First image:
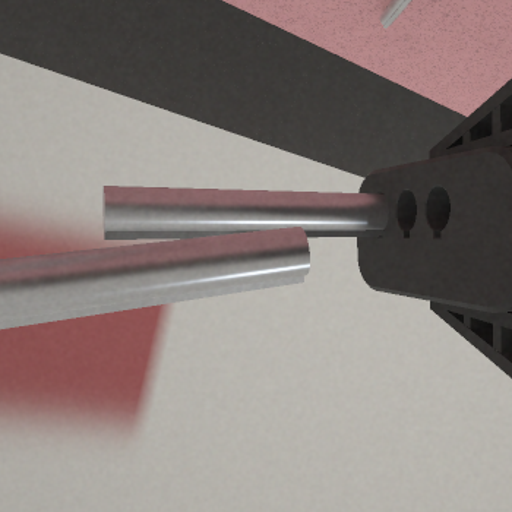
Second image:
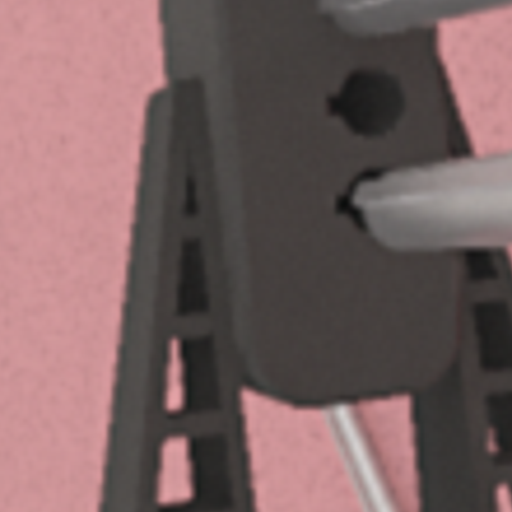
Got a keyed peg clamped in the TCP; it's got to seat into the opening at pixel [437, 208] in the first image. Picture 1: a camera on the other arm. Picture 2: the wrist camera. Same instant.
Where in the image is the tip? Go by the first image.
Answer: [302, 250]
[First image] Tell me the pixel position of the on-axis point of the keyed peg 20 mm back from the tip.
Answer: [176, 267]
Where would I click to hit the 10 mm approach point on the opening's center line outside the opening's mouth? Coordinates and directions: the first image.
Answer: [391, 207]
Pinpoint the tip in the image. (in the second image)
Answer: [403, 210]
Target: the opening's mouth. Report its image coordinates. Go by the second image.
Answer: [379, 201]
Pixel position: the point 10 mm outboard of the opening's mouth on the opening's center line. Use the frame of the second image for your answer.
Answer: [410, 203]
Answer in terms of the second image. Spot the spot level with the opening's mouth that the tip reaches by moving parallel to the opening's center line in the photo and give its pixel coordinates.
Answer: [321, 206]
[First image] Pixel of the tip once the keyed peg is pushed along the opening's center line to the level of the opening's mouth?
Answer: [436, 247]
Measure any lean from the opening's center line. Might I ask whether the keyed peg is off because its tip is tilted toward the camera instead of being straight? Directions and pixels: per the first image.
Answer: Yes
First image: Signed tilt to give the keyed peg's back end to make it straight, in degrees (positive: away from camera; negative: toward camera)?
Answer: -3°
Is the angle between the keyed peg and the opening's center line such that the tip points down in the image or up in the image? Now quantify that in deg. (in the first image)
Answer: 6° up
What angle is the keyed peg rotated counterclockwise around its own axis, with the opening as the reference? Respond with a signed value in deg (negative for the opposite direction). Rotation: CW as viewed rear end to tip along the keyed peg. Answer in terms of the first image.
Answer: -24
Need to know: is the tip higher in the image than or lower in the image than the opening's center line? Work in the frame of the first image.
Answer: Lower
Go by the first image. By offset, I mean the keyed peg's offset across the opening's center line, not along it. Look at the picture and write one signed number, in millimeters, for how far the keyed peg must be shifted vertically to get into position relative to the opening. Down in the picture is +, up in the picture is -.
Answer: -7.6 mm
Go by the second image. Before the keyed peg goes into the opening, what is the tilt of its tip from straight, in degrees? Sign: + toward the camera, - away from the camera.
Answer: -6°
